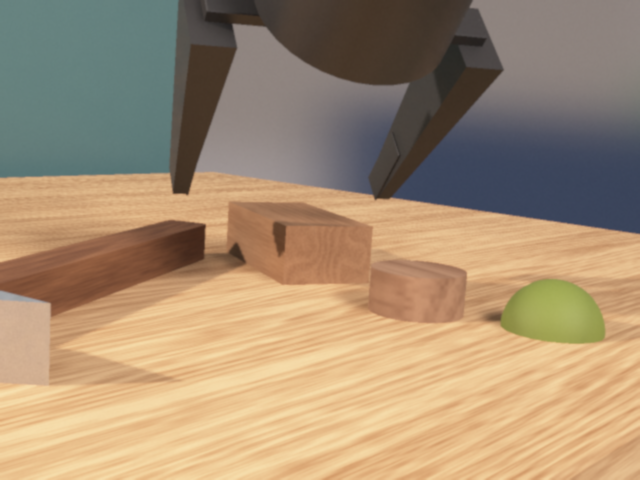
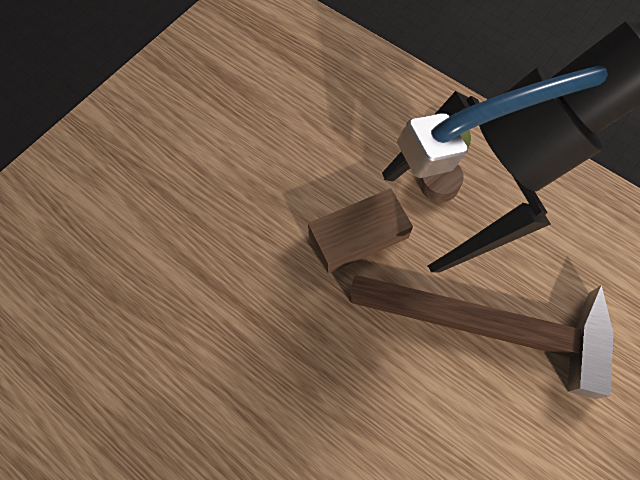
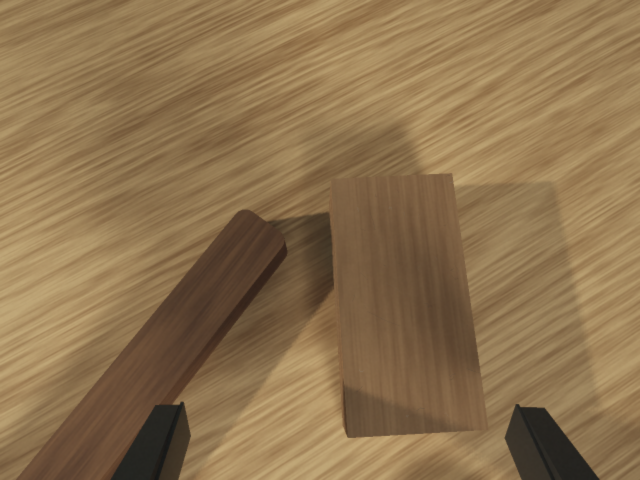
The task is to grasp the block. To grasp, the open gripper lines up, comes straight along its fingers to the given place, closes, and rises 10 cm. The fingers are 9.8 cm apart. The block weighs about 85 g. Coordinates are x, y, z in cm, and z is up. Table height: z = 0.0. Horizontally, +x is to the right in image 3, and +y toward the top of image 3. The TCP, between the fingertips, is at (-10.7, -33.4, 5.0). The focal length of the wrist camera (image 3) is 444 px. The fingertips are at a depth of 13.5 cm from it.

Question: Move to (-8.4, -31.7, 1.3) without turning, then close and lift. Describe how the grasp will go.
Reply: It's held firmly, and lifts cleanly.
